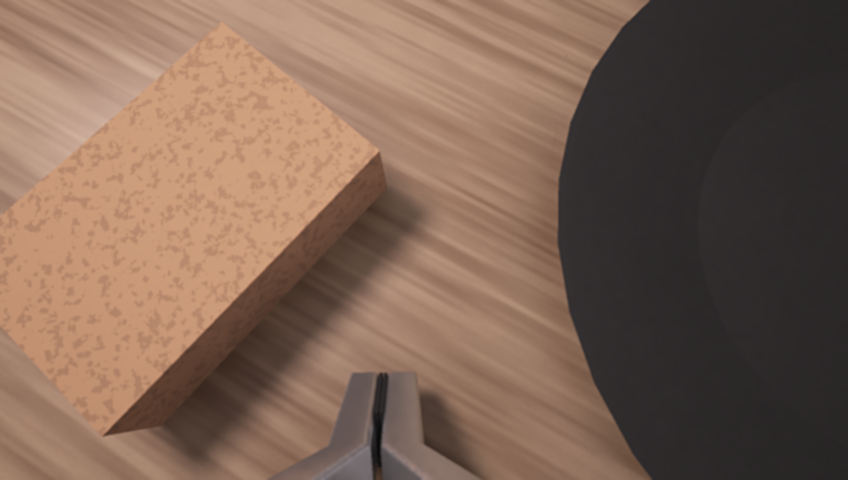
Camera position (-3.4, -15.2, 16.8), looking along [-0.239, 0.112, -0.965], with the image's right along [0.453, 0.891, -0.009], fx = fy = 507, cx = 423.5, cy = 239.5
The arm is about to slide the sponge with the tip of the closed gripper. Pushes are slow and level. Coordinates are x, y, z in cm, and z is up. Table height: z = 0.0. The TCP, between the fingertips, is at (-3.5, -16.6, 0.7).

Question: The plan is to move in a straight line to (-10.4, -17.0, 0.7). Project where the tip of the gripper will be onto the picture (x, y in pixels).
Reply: (285, 209)

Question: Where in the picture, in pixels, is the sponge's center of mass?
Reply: (191, 221)

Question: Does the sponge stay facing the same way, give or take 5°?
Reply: No
